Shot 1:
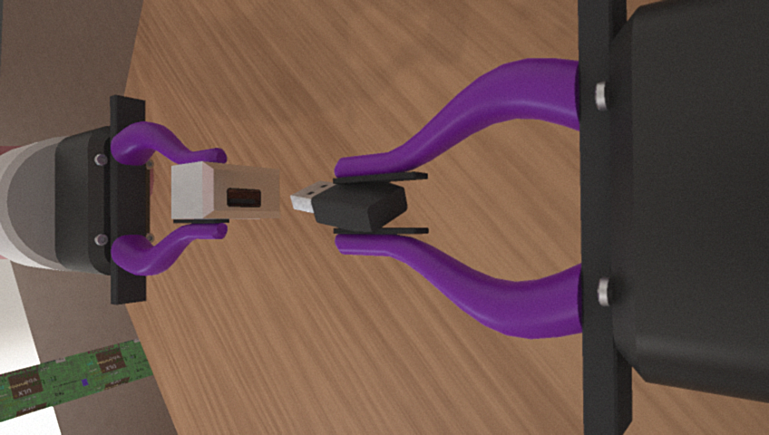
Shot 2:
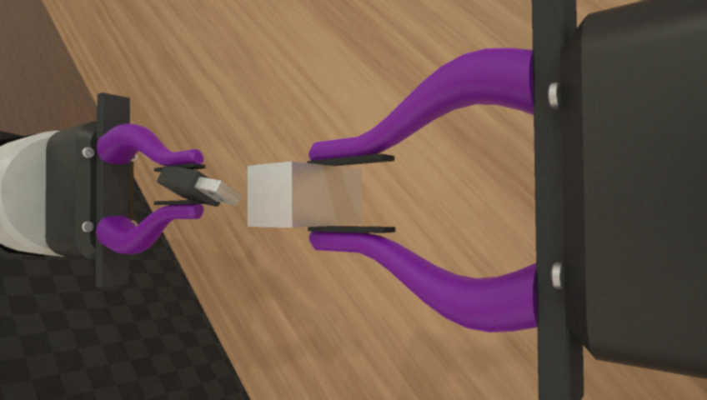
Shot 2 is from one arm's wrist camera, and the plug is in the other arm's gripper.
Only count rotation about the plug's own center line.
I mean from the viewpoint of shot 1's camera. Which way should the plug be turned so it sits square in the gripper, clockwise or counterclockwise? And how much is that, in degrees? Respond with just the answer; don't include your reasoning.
Clockwise, 25 degrees
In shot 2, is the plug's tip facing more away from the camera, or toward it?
Toward
